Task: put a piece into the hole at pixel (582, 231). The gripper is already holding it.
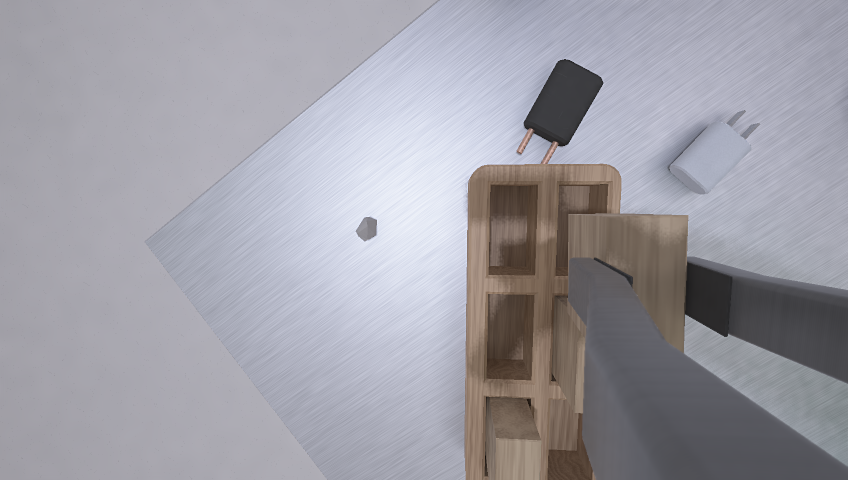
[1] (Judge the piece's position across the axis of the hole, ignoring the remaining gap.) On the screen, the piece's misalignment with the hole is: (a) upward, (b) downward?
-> (b) downward
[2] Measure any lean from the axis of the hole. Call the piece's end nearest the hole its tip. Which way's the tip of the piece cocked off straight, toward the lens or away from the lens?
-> Away
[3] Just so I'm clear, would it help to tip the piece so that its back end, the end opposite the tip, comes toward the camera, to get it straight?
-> No
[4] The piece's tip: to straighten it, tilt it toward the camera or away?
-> Toward, by 7°.
